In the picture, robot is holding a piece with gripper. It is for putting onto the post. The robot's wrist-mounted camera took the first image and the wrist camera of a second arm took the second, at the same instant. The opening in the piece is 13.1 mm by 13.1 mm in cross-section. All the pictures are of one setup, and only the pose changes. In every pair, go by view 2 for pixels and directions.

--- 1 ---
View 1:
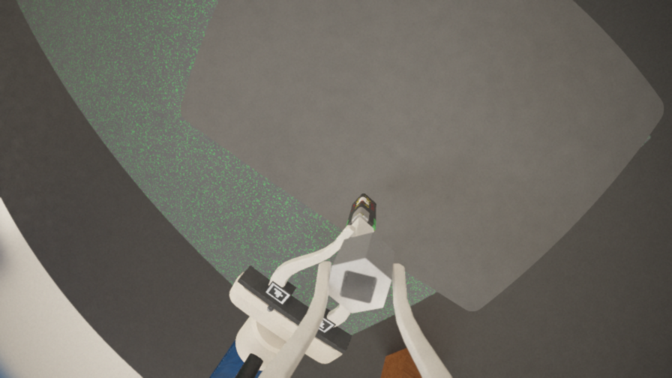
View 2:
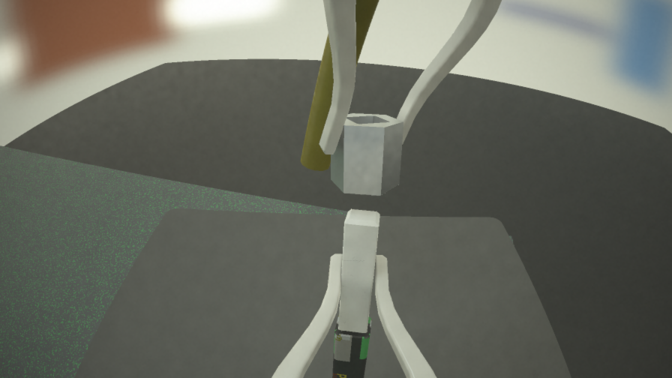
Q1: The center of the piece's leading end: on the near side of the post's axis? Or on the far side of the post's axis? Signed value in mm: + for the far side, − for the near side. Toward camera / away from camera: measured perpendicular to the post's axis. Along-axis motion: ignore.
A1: +10
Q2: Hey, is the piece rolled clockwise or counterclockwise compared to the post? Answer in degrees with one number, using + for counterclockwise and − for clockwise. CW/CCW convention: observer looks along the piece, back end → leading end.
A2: +30
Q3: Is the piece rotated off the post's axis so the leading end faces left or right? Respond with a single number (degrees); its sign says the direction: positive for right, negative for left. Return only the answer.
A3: +2
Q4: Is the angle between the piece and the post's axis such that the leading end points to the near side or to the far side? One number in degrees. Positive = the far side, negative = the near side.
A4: +6
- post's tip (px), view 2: (363,215)
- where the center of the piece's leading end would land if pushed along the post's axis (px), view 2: (363,205)
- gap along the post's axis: 10 mm

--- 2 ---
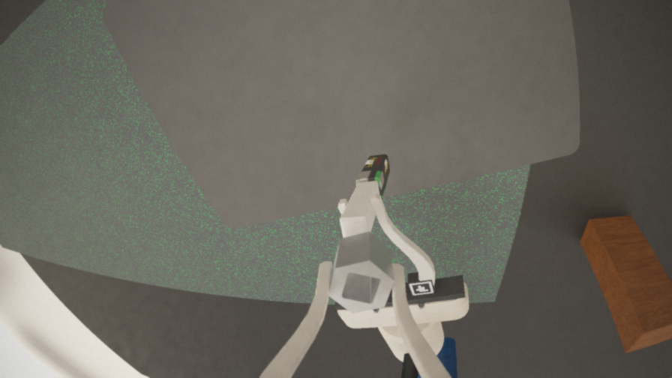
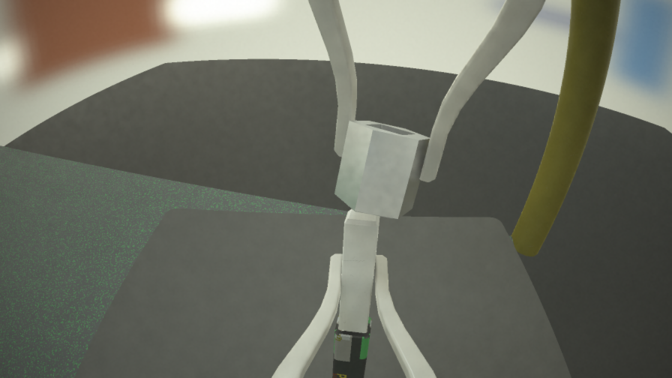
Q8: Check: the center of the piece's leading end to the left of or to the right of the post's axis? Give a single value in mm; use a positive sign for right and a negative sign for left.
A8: +3
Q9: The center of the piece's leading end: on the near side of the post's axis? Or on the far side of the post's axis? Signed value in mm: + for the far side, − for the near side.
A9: -10
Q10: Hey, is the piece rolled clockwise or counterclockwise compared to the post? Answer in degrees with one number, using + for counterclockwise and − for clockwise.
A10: -23
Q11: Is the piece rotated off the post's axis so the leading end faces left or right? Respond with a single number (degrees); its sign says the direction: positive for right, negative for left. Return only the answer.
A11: -8
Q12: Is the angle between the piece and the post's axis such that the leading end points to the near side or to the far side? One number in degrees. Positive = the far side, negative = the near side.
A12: 0
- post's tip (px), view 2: (363,215)
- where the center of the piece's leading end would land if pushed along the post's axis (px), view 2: (371,226)
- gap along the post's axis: 9 mm

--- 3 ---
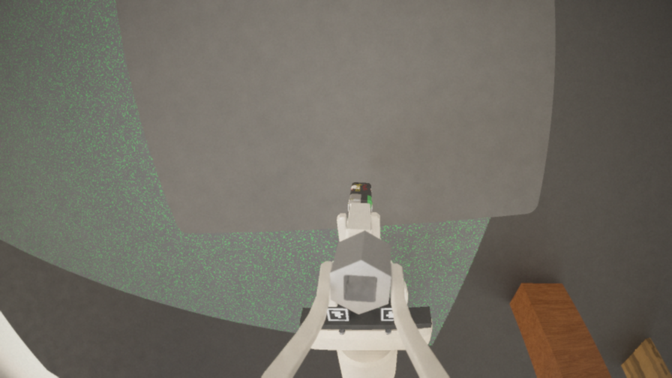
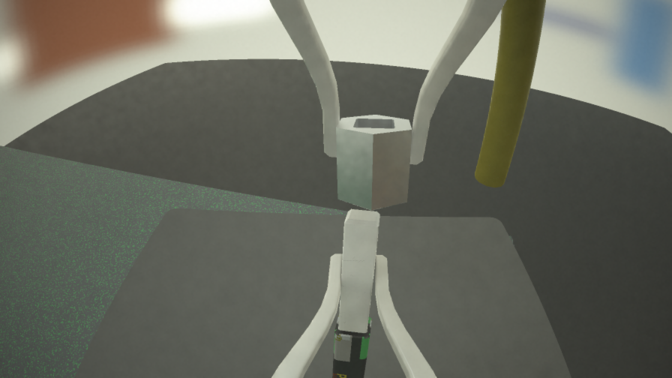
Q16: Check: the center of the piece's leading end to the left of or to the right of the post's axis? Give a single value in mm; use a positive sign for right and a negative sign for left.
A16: +3
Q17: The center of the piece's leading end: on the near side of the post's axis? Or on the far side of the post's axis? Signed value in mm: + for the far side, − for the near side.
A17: -3
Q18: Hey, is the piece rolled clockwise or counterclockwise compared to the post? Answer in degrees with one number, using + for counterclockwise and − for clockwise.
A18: +1
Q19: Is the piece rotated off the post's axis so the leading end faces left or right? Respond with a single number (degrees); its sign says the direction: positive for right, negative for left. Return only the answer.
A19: +3
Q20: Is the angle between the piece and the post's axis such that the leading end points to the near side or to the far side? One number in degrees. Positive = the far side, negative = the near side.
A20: +8
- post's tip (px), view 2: (363,215)
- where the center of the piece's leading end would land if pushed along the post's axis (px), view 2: (370,218)
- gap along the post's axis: 10 mm

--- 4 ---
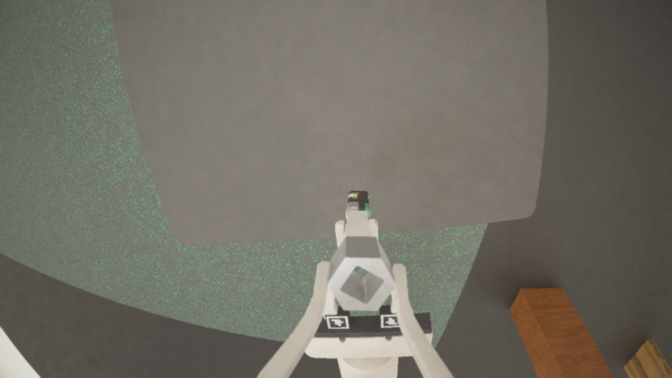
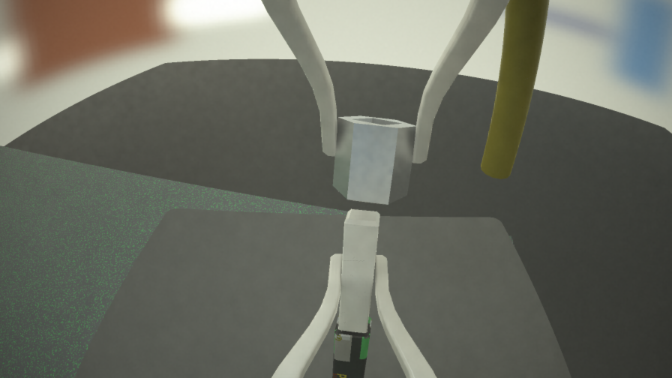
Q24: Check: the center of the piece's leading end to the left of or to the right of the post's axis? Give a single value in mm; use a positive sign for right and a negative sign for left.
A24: +2
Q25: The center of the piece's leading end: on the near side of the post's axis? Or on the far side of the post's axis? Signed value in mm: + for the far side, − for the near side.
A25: -2
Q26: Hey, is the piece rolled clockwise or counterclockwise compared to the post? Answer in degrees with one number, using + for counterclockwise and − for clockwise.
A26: -30
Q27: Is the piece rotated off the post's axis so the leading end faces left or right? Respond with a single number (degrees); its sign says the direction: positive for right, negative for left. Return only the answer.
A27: -2
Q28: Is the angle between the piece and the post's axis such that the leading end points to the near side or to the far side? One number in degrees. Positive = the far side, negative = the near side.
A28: +1
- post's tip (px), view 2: (363,215)
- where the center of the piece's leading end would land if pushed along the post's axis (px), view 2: (367,217)
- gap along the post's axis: 10 mm

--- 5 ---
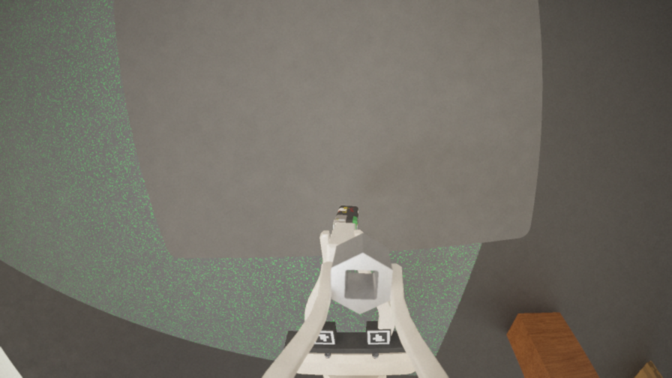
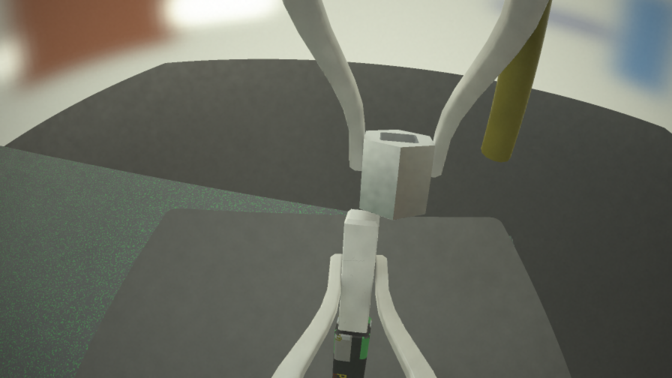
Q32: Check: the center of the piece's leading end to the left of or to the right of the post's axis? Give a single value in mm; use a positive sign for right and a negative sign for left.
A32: +11
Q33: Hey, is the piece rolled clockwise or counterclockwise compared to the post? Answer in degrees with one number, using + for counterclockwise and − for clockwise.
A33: +1
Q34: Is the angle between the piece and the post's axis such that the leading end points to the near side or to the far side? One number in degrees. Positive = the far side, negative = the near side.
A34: +4
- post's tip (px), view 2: (363,215)
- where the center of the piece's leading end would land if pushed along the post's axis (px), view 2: (390,216)
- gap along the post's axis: 5 mm
